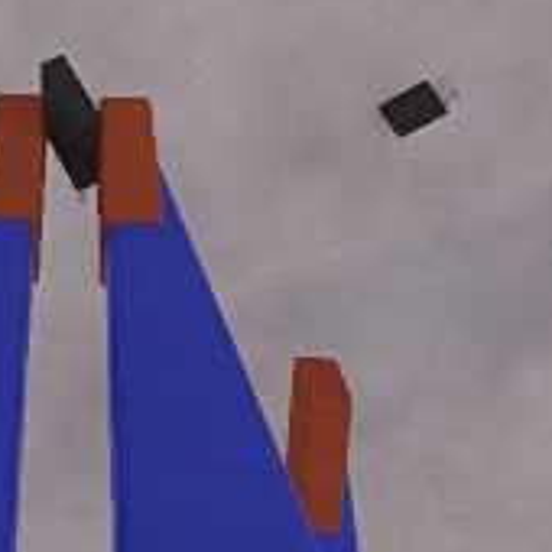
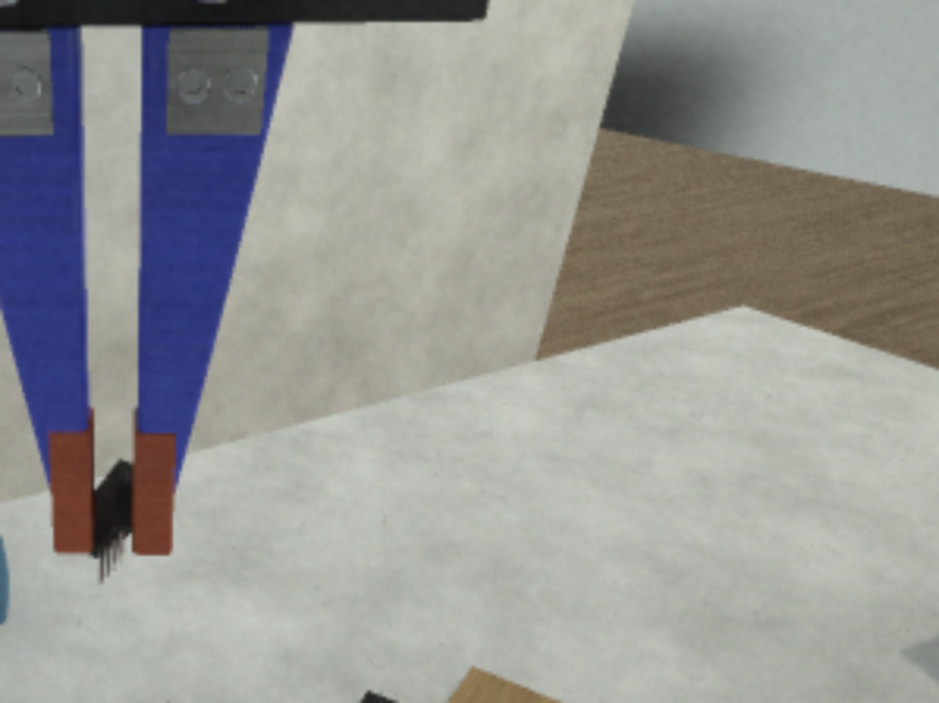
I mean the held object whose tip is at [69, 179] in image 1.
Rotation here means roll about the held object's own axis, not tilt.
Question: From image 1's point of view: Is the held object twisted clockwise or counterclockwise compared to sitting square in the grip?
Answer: counterclockwise

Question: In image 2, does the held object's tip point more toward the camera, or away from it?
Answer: toward

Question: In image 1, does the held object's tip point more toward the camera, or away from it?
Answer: away

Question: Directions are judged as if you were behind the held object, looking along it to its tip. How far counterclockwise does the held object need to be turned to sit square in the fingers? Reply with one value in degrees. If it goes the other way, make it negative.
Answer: -27

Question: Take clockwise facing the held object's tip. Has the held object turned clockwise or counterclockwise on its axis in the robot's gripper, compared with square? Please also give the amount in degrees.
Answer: 27 deg clockwise

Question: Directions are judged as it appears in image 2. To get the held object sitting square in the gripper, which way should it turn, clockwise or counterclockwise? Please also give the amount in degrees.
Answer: 27 deg counterclockwise
